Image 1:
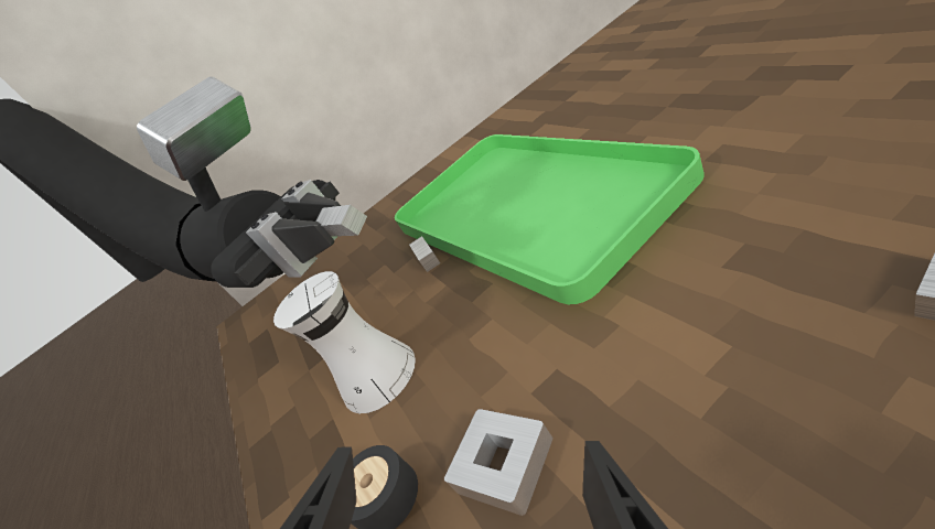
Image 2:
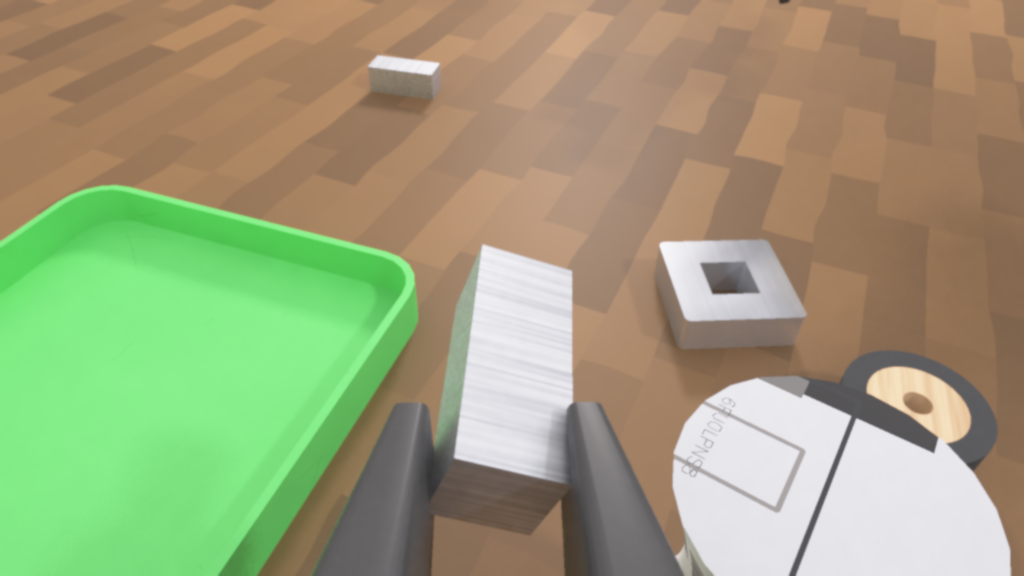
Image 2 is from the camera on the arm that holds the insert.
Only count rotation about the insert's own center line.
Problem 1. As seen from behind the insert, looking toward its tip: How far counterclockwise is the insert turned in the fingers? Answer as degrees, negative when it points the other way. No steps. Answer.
-18
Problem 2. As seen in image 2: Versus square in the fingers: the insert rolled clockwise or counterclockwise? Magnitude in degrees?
18 degrees clockwise
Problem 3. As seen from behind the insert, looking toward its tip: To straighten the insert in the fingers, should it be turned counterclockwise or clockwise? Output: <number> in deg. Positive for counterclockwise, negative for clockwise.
18
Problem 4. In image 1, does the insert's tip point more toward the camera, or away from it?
toward
